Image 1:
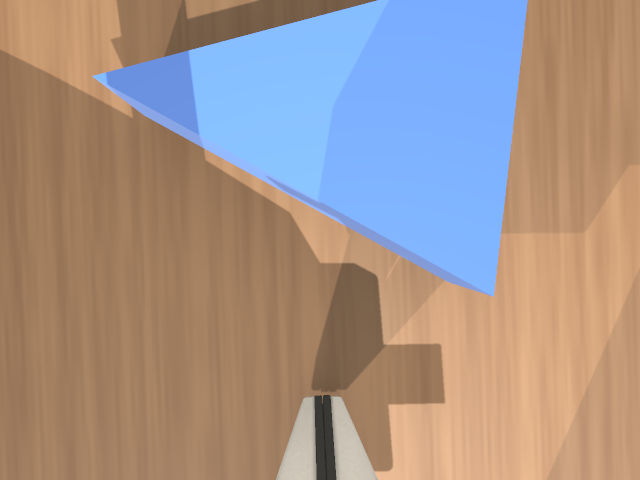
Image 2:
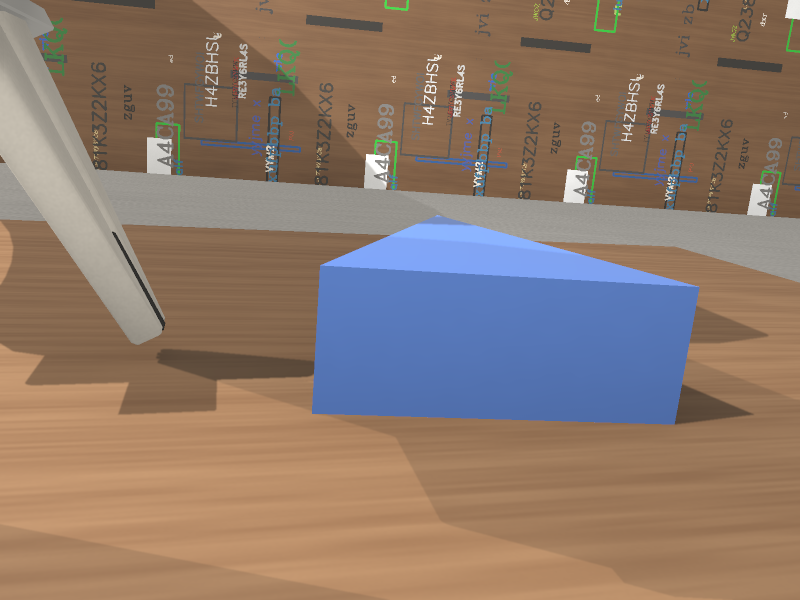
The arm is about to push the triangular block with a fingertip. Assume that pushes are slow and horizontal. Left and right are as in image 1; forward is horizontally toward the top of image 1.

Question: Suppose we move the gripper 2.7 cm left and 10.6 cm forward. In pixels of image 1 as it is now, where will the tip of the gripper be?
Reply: [225, 25]

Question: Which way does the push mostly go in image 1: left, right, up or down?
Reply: up

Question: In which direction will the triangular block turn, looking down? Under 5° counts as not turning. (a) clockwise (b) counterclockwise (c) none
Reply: a
